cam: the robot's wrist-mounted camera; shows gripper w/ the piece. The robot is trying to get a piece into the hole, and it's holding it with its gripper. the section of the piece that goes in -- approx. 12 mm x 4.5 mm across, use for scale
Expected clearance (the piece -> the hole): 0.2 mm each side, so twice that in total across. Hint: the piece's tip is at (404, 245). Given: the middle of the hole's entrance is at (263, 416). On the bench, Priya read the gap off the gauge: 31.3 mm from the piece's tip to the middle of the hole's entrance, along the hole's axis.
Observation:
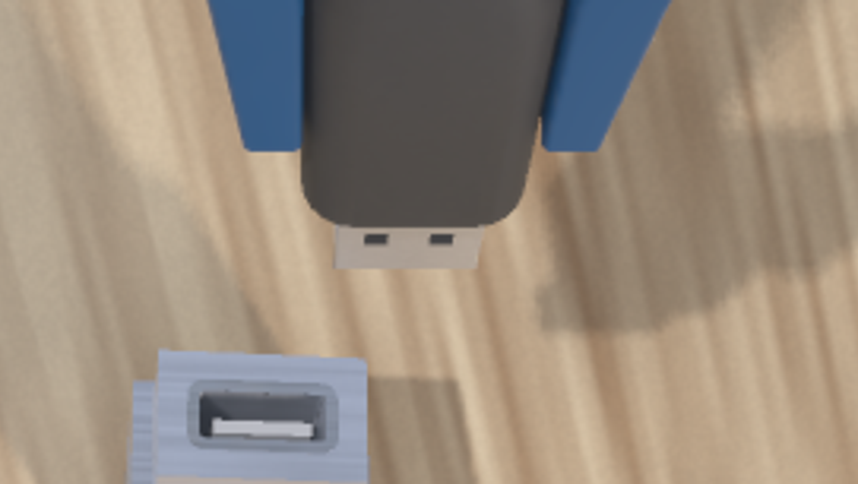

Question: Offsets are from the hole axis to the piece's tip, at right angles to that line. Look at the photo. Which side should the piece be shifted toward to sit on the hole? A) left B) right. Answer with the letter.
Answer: A

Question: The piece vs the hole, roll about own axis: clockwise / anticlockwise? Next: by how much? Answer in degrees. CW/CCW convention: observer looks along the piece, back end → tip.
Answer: 0 degrees

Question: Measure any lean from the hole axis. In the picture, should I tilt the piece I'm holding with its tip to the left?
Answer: Yes

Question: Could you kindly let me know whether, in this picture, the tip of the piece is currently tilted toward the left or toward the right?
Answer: The tip is tilted toward the right.

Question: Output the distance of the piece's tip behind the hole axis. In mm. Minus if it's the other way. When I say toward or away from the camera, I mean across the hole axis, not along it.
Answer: 5.9

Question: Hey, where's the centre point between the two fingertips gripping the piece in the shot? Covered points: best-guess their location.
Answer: (421, 92)

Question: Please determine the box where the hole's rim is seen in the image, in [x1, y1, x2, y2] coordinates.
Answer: [199, 390, 326, 442]

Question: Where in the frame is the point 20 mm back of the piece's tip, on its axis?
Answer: (418, 126)

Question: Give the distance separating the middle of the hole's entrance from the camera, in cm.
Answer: 21.7 cm

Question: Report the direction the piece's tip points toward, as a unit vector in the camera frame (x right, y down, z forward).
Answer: [0.00, 0.22, 0.97]

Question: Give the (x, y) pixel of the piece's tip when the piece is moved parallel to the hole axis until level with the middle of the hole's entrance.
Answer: (353, 386)
